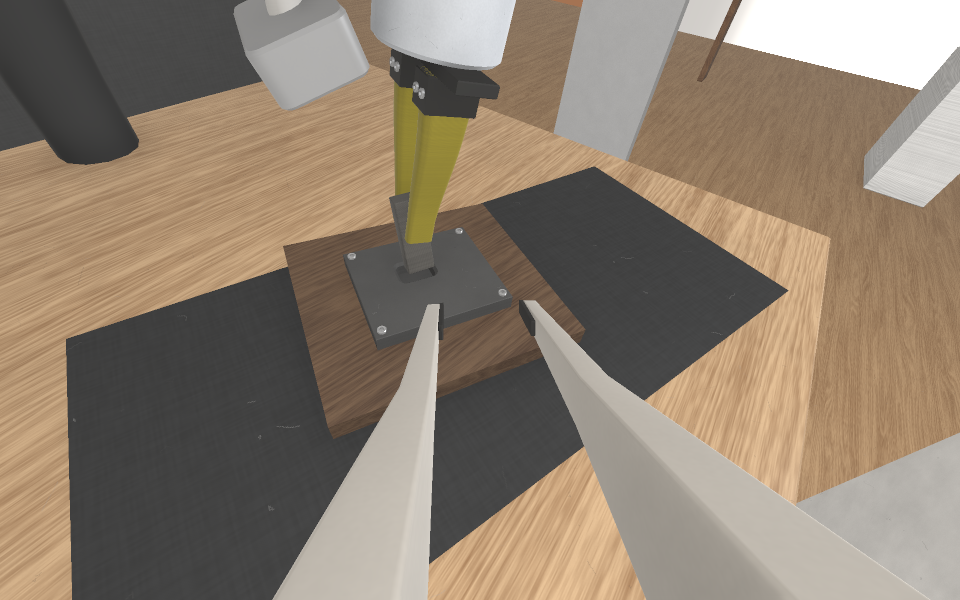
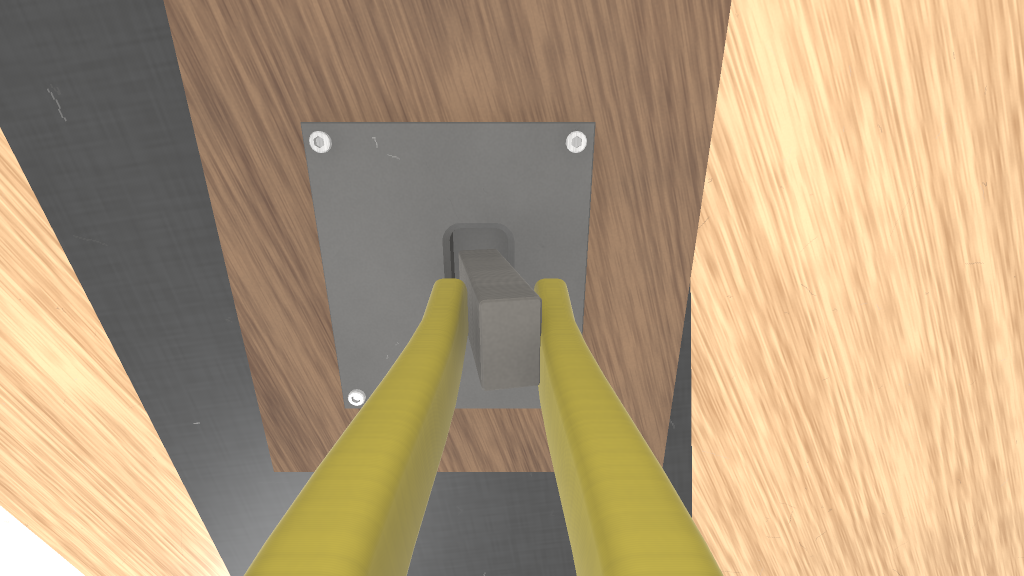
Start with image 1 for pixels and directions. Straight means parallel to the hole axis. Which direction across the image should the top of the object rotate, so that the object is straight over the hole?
Right

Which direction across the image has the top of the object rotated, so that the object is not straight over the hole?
Left

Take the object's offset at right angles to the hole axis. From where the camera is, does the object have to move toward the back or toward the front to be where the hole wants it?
front

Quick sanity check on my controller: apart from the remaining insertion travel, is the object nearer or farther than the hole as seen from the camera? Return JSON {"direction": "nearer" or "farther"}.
{"direction": "farther"}

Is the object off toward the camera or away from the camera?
away from the camera

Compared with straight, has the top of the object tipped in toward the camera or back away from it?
It has tipped 10 degrees back away from the camera.

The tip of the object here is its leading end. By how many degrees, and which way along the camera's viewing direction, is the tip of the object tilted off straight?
10° toward the camera

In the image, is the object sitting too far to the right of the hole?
Yes

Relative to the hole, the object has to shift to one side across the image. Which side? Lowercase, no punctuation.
left
